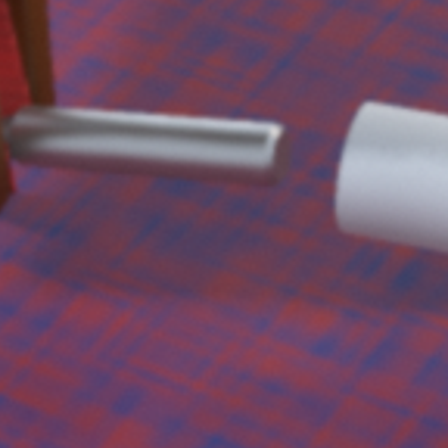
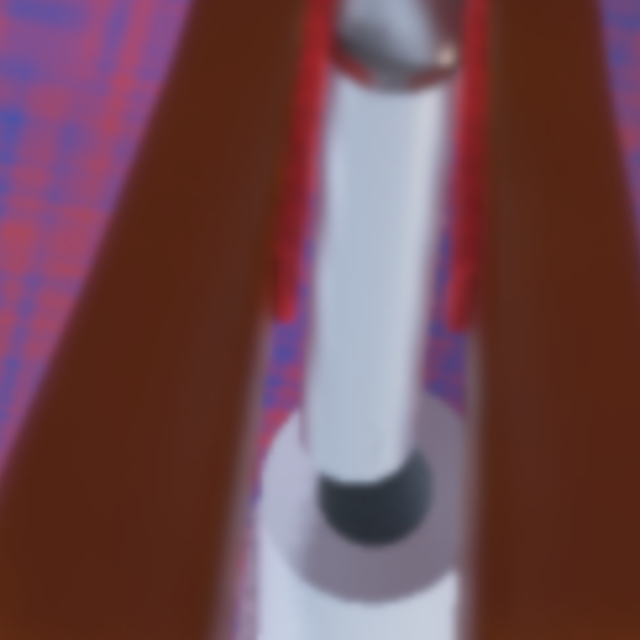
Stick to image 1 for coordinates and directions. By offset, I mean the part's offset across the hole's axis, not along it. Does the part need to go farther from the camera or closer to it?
Farther from the camera, by 1.7 mm.
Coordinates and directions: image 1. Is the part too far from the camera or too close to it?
Too close to the camera, by 1.7 mm.
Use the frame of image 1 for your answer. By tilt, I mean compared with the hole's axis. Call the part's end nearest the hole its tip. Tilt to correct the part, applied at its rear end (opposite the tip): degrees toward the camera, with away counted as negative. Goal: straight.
5°
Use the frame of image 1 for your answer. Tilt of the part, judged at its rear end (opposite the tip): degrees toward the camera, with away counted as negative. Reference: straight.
-5°
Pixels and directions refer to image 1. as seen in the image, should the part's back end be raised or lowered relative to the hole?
it should be raised.
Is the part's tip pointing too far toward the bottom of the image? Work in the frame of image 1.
No
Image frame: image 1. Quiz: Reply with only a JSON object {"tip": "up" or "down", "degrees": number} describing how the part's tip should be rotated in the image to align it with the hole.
{"tip": "down", "degrees": 6}
